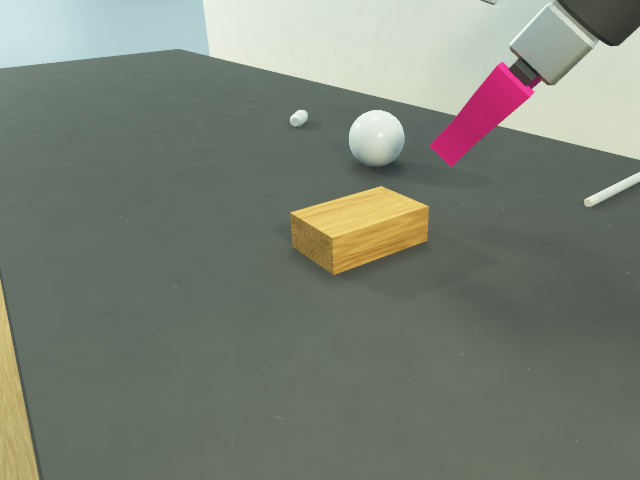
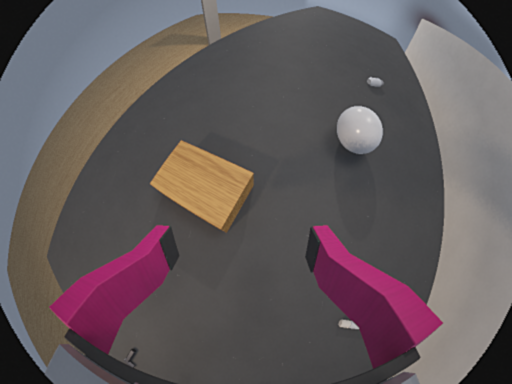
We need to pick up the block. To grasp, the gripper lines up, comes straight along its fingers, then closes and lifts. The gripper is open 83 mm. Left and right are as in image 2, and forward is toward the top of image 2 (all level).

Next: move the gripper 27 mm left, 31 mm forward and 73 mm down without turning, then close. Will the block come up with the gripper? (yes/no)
no

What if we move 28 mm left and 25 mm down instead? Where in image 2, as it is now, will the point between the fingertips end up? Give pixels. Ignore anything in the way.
(206, 244)

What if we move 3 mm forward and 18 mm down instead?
(241, 241)
